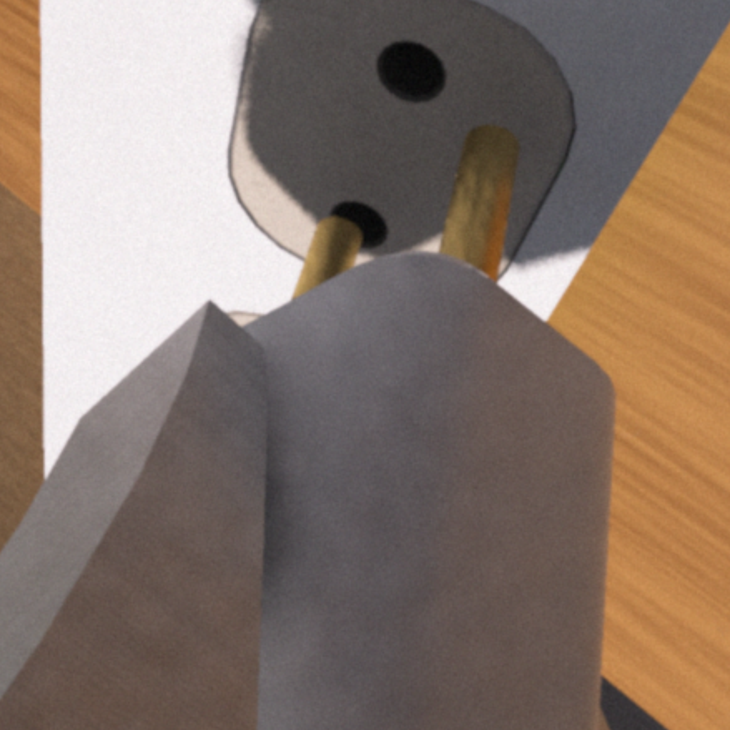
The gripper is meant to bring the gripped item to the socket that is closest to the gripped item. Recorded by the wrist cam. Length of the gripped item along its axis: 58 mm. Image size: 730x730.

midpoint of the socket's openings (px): (382,154)
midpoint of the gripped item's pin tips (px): (410,188)
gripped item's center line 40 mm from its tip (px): (272,692)
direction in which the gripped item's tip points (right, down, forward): [0.26, -0.69, 0.67]
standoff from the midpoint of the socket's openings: 2.9 mm
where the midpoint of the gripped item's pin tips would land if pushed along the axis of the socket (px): (420,168)
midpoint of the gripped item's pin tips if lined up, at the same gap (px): (372,174)
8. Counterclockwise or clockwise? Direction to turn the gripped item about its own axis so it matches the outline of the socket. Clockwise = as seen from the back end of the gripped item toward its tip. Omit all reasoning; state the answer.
counterclockwise
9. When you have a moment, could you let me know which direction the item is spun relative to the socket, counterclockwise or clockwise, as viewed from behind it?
Clockwise
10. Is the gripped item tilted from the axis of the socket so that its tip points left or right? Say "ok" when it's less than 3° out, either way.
left
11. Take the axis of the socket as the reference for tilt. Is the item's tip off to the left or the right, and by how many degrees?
The left, 8°
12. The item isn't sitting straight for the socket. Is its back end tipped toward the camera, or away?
Away
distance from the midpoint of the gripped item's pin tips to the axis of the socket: 3.5 mm
